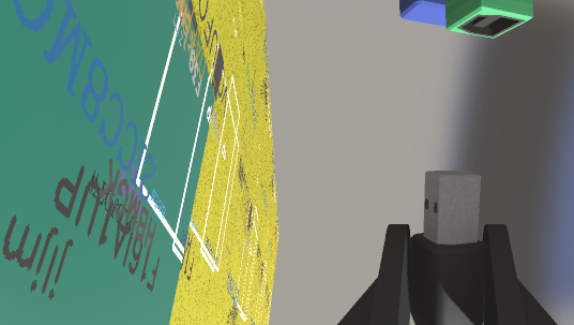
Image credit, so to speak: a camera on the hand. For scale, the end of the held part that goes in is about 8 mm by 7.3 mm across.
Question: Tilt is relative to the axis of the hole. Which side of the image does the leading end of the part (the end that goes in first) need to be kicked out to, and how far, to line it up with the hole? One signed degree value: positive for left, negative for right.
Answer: 4°
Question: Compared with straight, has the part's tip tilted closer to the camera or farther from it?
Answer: Closer to the camera.
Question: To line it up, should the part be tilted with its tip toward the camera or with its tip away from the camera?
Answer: Tilt it 8° with its tip away from the camera.
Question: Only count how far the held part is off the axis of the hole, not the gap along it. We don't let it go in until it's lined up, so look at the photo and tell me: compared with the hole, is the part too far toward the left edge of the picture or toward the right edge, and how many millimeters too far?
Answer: Toward the left edge, 7.0 mm
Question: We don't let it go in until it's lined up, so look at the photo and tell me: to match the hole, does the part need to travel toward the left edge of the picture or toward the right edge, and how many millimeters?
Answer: Toward the right edge, 7.0 mm
